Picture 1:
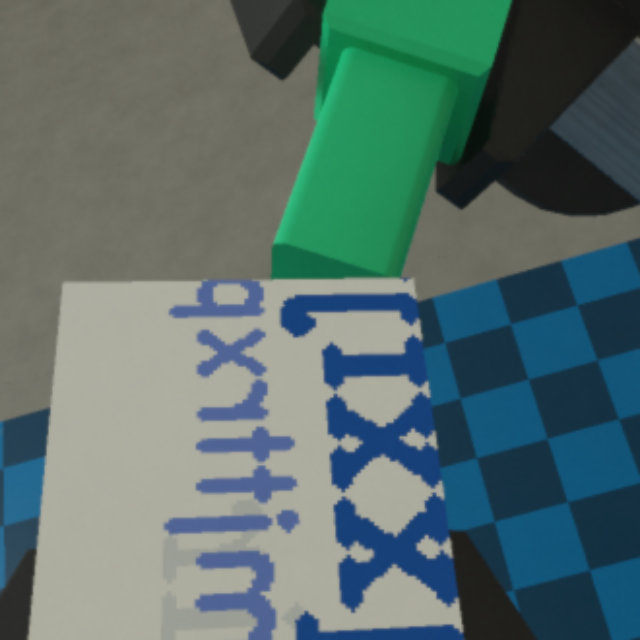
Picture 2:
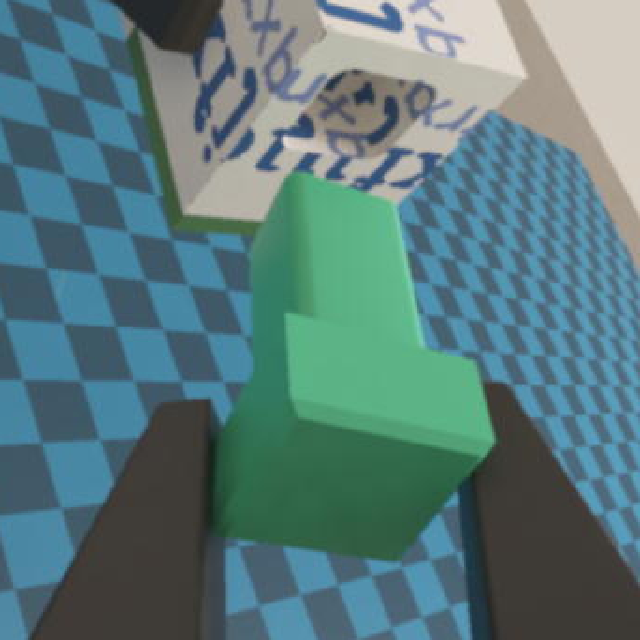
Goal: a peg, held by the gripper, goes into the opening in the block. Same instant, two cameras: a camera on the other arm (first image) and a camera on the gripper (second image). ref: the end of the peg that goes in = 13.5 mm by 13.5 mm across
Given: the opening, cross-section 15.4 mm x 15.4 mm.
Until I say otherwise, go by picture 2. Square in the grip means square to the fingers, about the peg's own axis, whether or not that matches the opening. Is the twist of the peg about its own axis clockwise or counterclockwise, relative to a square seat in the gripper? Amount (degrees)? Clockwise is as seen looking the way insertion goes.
Clockwise, 26°

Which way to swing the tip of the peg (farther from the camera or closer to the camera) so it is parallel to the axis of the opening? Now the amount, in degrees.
Closer, 24°

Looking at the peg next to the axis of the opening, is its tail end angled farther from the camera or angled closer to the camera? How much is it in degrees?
Closer, 24°

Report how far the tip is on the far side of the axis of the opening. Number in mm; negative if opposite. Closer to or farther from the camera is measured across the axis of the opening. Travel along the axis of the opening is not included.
-1.2

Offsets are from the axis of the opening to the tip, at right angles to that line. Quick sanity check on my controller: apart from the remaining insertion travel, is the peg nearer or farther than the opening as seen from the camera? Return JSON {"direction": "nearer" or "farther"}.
{"direction": "nearer"}

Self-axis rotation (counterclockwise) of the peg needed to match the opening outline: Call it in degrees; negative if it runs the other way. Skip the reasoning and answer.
-4

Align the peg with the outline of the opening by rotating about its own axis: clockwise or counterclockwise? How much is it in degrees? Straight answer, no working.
Clockwise, 4°

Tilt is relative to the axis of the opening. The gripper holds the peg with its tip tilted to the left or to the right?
The tip is tilted to the right.

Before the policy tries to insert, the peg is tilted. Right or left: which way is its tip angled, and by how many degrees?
Right, 5 degrees
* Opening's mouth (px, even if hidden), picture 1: (270, 367)
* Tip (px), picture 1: (331, 289)
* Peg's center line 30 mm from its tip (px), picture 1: (404, 68)
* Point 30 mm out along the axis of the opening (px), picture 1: (261, 152)
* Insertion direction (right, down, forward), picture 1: [0.09, 0.85, -0.52]
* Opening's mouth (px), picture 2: (360, 117)
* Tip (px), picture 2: (322, 231)
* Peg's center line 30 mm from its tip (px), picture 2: (345, 435)
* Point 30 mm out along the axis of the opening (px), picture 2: (433, 341)
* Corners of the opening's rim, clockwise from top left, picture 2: (340, 65), (446, 88), (377, 161), (274, 146)
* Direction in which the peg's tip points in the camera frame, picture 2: [-0.17, -0.69, 0.70]
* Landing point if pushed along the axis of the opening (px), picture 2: (293, 131)
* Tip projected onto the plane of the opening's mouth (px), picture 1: (339, 392)

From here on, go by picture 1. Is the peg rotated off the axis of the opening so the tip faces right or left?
Left
